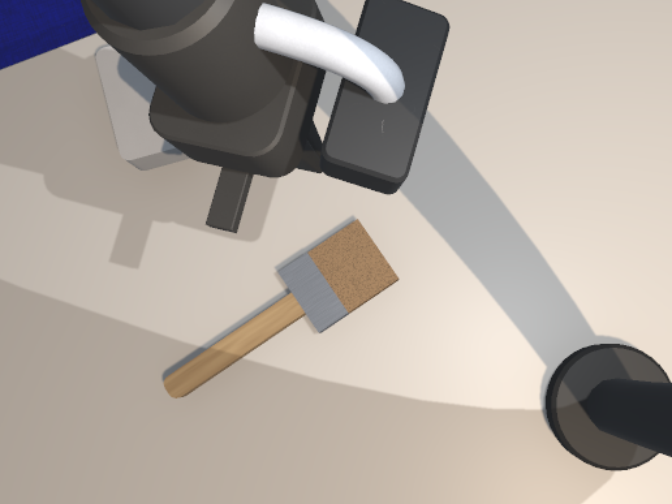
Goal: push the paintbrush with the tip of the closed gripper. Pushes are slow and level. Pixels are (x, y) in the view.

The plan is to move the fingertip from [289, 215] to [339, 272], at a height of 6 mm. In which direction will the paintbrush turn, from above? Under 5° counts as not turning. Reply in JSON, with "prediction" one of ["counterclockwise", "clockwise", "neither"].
{"prediction": "clockwise"}
